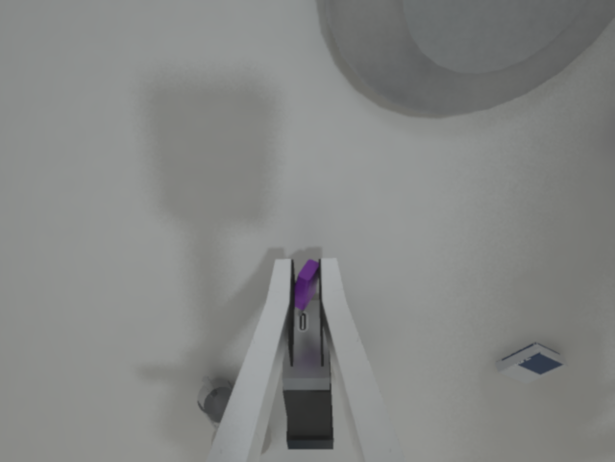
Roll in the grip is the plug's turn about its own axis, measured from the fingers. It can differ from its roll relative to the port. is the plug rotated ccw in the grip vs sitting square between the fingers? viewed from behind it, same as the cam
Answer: no

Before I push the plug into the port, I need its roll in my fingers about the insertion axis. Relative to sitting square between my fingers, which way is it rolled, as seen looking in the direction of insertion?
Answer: Clockwise

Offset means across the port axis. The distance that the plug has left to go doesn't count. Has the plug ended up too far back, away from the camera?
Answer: No

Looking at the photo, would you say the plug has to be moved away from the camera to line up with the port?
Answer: Yes

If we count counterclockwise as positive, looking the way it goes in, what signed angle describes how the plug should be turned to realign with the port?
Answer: 26°

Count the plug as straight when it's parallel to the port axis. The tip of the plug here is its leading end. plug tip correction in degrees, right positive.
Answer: 8
